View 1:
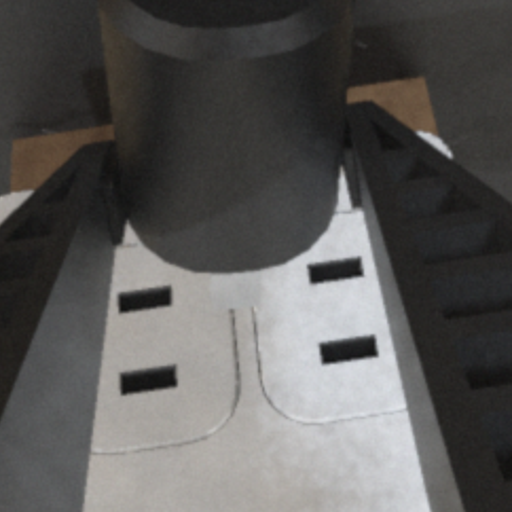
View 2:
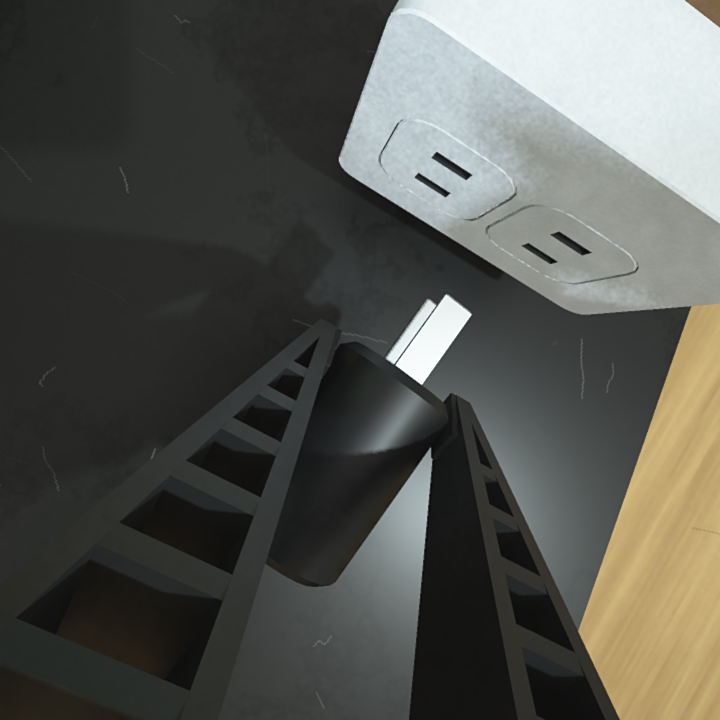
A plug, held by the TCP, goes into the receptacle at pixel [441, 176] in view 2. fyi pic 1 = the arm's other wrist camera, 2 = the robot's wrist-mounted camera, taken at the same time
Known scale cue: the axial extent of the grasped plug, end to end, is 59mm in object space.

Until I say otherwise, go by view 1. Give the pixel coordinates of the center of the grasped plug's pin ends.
[231, 261]
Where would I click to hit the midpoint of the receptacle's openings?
[341, 309]
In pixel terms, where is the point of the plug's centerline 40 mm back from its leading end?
[227, 67]
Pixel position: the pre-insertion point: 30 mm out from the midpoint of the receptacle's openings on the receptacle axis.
[326, 198]
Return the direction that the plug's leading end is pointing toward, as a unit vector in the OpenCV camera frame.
[0.00, 0.71, 0.70]
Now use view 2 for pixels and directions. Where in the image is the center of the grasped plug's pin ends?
[448, 305]
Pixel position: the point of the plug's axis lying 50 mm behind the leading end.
[302, 507]
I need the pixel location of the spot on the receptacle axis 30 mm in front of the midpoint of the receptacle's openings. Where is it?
[371, 302]
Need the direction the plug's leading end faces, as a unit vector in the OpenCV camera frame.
[0.58, -0.81, 0.05]
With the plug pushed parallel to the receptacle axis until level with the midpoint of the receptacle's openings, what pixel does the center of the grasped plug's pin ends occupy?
[501, 207]
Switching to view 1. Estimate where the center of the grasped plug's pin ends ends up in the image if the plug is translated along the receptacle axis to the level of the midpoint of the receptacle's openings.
[252, 340]
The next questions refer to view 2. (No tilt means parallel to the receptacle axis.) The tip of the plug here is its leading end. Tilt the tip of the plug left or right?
Left
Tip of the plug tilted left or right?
Right
